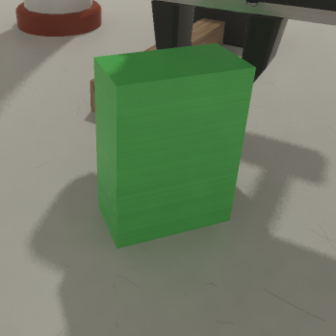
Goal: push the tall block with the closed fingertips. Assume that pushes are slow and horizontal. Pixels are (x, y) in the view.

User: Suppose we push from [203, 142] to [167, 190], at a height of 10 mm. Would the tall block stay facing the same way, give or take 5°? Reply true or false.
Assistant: false
